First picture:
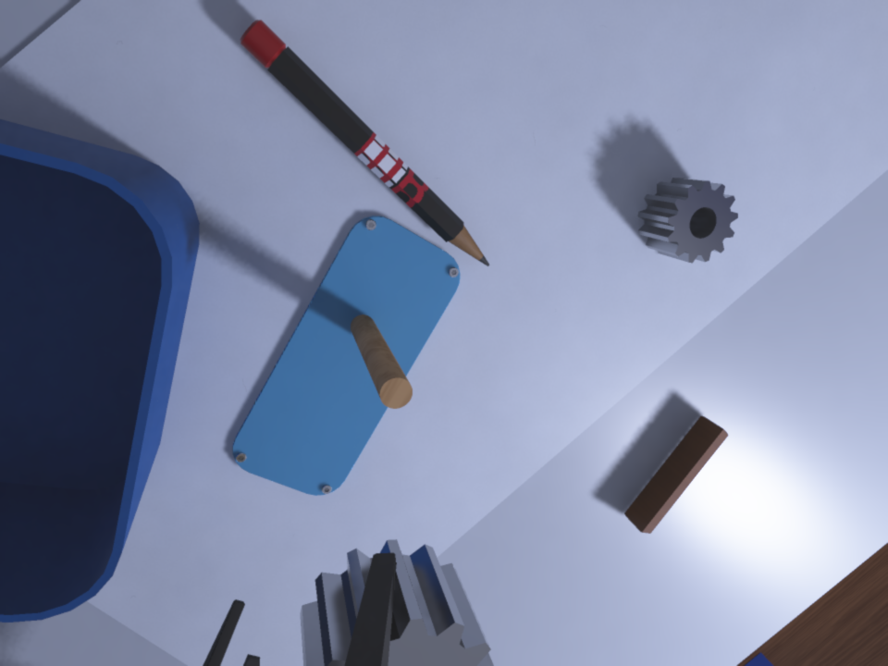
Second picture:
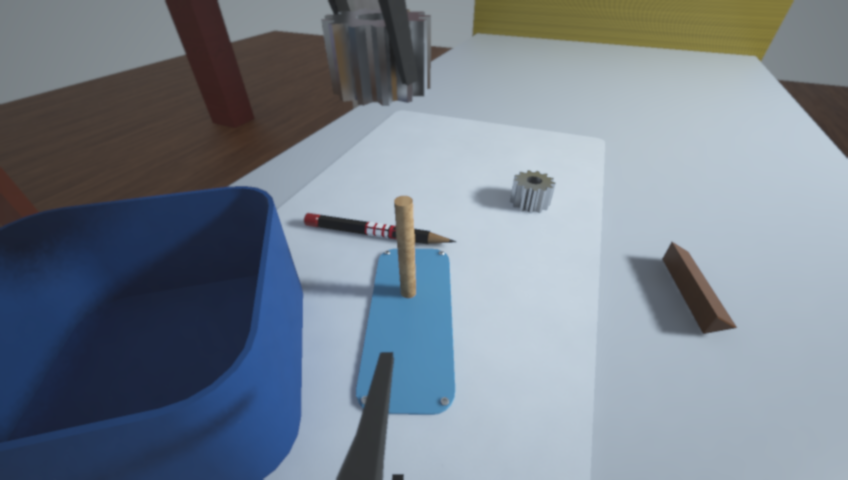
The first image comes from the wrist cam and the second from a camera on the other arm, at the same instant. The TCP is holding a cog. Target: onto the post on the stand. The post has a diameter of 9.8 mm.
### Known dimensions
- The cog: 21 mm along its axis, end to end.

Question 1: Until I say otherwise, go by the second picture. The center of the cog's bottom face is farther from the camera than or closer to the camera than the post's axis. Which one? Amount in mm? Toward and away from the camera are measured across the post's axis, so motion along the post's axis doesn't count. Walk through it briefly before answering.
The second picture: leading end at (382, 88), post at (403, 200)
The first picture: leading end at (383, 610), post at (396, 393)
Let g be the gap along the axis, d the offset away from the second picture's camera, and s the offset to the right in the second picture
s ≈ -5.7 mm
In the second picture it looks 38.6 mm out along the axis: 0.83 g + 0.56 d + 0.01 s = 38.6
In the first picture it looks 38.1 mm out along the axis: 0.43 g - 0.6 d + 0.67 s = 38.1
Solving: g = 63.2 mm, d = -24.6 mm
Final answer: Closer, 24.6 mm
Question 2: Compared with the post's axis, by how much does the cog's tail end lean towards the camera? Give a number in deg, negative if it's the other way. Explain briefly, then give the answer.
If it were straight, the cog would be seen about 73° from end-on
It's seen about 73° from end-on
Its tail end leans 73 - 73 = 0°
Final answer: 0
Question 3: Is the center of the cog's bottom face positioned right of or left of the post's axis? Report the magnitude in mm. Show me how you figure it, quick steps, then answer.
Leading end at (382, 88), post at (403, 200)
Gap along the axis ≈ 62.9 mm
Pushed straight on, it lands at (393, 231)
Its miss has a component of 11.8 px left
Scale that way ≈ 2.08 px/mm
Offset = 11.8 / 2.08 = 5.7 mm
Final answer: Left, 5.7 mm
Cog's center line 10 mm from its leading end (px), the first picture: (393, 648)
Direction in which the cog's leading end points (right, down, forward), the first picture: [-0.27, -0.29, 0.92]
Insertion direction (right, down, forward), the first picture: [-0.27, -0.29, 0.92]
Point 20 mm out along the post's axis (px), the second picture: (401, 165)
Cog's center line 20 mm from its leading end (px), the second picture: (376, 22)
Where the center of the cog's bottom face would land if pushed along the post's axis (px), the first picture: (346, 460)
